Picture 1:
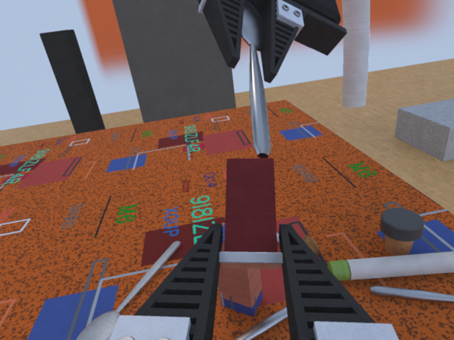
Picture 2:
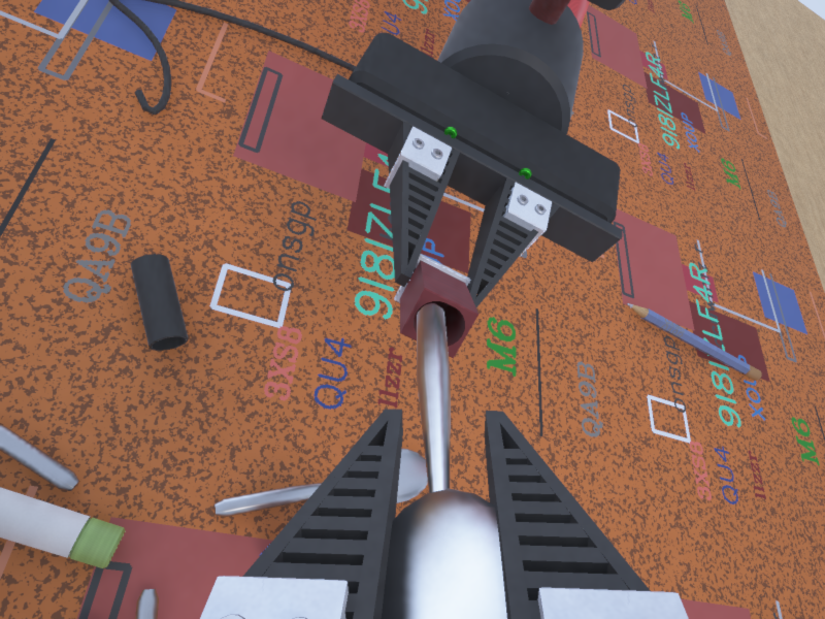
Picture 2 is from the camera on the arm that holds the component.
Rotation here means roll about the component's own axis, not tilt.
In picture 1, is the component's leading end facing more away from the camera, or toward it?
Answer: Toward
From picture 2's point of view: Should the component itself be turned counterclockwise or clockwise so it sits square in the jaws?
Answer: Clockwise
